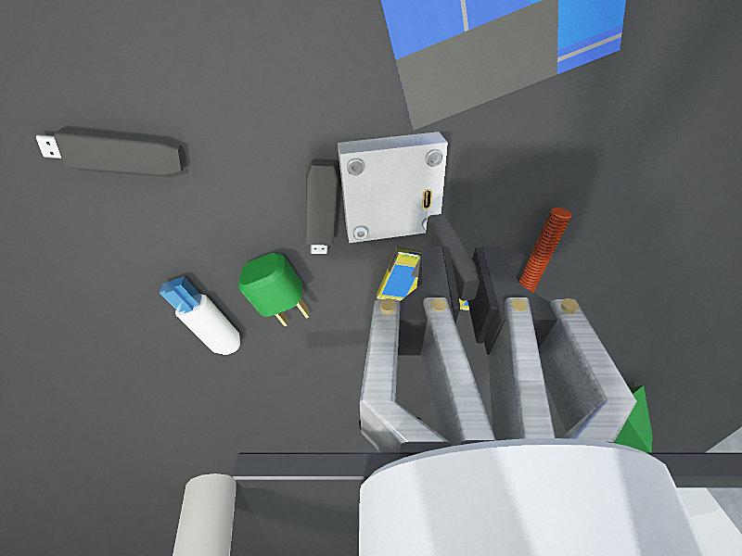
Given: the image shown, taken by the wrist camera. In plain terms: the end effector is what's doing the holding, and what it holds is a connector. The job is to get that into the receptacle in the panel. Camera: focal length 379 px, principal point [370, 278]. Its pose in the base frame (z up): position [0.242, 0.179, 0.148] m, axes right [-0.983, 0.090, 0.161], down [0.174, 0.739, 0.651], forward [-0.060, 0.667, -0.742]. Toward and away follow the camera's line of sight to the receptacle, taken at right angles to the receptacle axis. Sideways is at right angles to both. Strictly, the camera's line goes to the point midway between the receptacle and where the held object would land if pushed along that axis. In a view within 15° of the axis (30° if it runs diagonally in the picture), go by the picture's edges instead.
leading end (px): [429, 218]
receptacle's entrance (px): [427, 199]
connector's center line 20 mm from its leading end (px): [444, 245]
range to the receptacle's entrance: 17.2 cm
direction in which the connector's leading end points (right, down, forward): [-0.19, -0.65, 0.73]
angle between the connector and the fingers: 13°
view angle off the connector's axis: 38°
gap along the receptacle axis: 9 mm
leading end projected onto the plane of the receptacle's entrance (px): [424, 208]
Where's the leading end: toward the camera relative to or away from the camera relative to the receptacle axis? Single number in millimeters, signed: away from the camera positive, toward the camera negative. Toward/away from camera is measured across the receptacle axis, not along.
3
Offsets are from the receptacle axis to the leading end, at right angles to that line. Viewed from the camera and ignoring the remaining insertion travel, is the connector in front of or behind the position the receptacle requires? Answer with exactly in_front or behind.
behind
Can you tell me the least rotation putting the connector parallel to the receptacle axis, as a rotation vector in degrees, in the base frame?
[0, 2, 0]
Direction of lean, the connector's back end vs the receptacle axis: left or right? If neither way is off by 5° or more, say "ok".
ok
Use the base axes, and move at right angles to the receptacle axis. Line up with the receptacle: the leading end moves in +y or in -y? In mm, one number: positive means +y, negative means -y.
-4
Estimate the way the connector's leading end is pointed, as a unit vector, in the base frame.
[0.03, -0.01, -1.00]
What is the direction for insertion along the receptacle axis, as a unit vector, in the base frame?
[0.00, 0.00, -1.00]
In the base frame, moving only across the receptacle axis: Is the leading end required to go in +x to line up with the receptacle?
no
